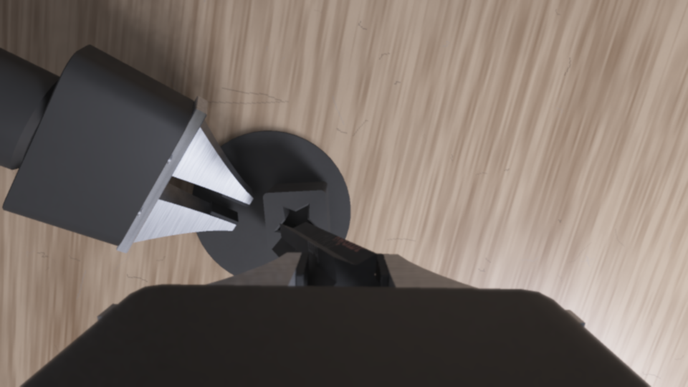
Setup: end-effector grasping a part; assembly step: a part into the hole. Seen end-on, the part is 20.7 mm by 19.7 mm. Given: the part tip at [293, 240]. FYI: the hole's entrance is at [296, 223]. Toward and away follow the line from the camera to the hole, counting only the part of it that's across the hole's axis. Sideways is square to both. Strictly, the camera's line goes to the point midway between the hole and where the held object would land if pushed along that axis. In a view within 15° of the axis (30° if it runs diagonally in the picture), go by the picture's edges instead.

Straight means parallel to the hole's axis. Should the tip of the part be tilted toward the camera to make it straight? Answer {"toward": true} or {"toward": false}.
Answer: {"toward": true}
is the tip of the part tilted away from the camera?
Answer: yes
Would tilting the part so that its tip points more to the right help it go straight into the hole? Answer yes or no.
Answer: yes
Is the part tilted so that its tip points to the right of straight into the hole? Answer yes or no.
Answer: no
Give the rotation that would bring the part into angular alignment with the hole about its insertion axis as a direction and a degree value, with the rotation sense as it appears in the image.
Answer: anticlockwise 4 deg
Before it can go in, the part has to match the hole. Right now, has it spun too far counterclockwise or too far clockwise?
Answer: clockwise
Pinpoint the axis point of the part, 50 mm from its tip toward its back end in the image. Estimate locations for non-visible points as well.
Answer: [322, 262]
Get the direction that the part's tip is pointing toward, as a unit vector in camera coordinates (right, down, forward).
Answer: [-0.34, -0.04, 0.94]
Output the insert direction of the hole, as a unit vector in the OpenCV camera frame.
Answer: [0.00, -0.19, 0.98]
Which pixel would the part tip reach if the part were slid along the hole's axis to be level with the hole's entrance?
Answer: [300, 223]
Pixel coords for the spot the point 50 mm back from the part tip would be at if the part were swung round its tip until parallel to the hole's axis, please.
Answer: [274, 285]
